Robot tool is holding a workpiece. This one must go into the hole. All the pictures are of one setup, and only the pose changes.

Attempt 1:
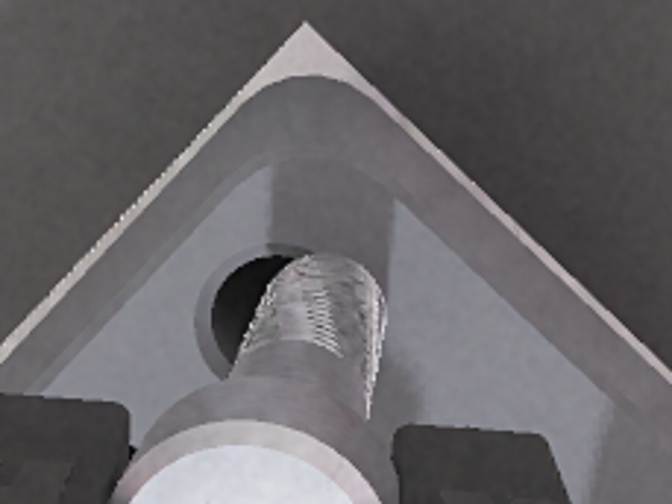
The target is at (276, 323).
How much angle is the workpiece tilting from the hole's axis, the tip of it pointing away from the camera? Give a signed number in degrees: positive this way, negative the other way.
1.2
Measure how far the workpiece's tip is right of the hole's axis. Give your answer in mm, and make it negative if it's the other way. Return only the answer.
4.7

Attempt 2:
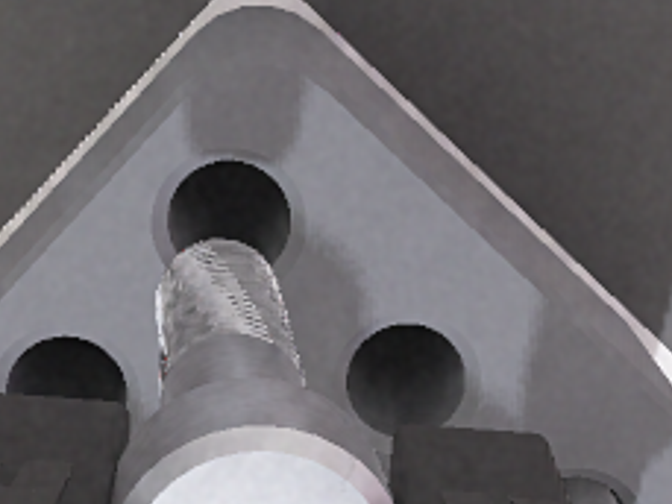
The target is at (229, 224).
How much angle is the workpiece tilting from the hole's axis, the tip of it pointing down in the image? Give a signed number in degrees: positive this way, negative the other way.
-0.1
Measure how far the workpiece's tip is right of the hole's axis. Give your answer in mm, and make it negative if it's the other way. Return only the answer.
-0.8

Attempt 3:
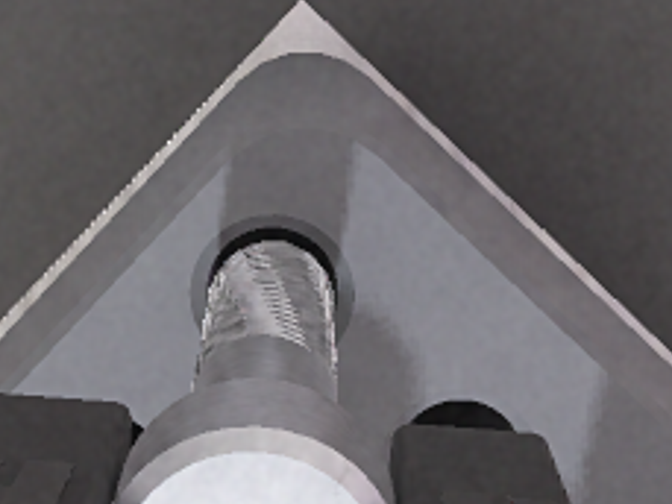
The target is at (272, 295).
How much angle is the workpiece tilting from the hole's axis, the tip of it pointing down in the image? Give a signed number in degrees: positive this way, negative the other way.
0.0
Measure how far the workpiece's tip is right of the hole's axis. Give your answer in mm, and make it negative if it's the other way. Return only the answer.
0.0

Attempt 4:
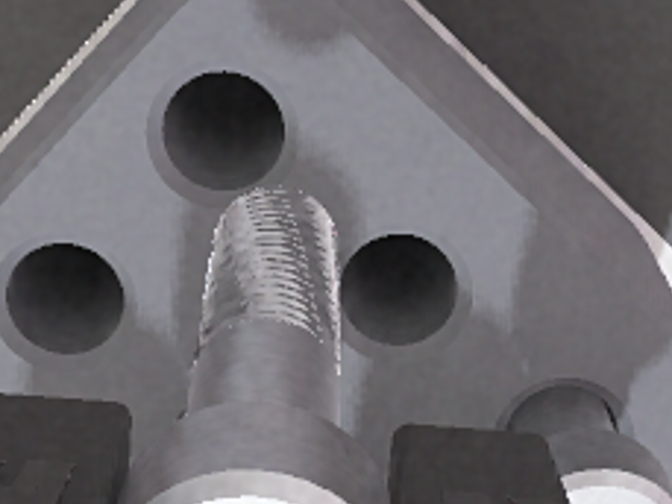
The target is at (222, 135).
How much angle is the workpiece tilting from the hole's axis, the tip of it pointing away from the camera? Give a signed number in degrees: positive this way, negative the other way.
-2.1
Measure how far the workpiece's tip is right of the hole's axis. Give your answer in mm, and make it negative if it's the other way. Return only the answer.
6.7

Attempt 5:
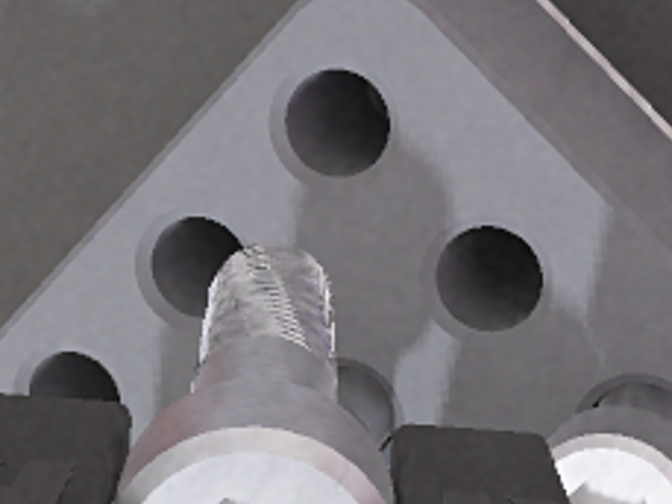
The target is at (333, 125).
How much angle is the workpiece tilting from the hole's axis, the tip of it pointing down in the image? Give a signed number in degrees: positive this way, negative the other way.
-0.1
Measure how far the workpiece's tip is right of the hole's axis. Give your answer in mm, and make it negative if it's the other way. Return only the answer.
6.0

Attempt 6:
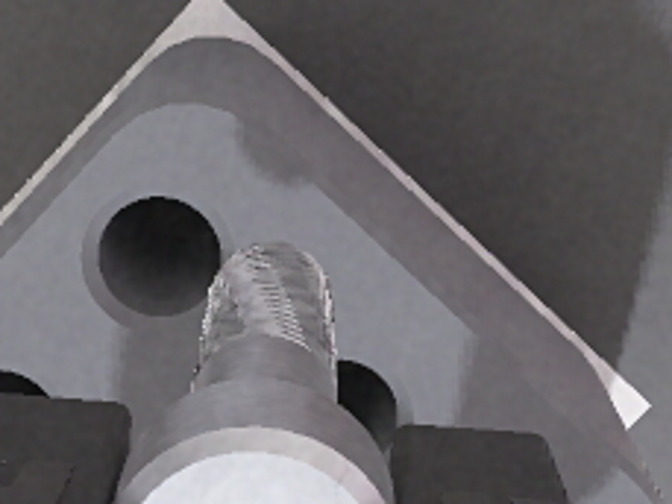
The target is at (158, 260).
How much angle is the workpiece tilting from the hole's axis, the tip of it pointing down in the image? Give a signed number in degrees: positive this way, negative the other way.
0.0
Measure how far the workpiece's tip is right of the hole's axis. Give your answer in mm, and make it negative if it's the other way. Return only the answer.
12.0

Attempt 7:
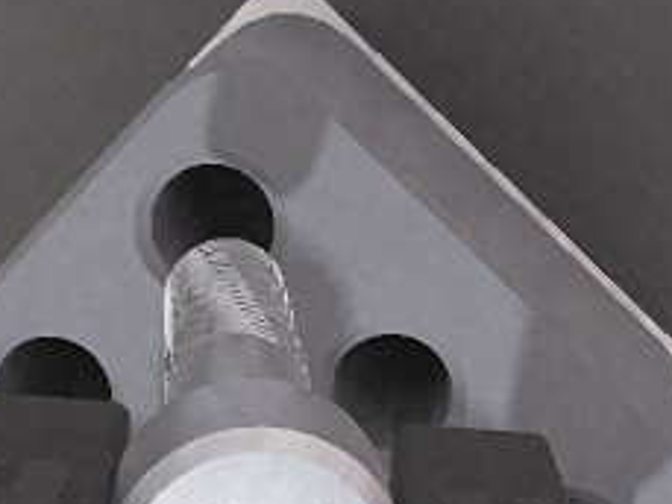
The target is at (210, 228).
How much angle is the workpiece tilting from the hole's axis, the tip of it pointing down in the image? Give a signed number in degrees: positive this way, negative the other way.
-1.1
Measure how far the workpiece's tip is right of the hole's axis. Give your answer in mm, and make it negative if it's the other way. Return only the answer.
3.2

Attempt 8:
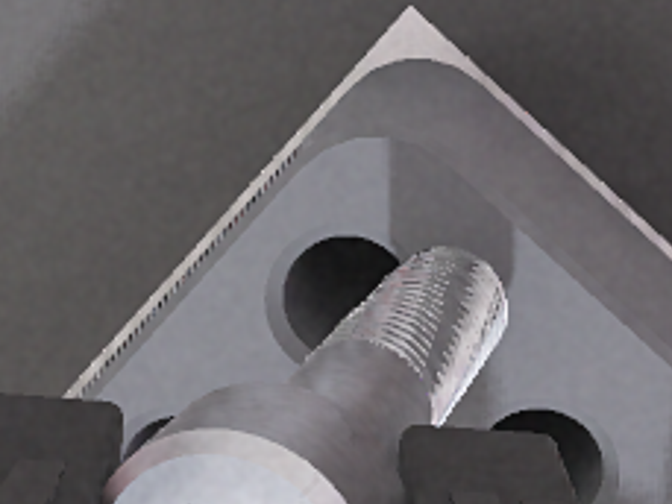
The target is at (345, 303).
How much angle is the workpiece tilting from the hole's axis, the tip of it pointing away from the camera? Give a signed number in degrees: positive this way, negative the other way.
-2.7
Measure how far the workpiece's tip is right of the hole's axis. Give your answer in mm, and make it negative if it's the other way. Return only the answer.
9.3
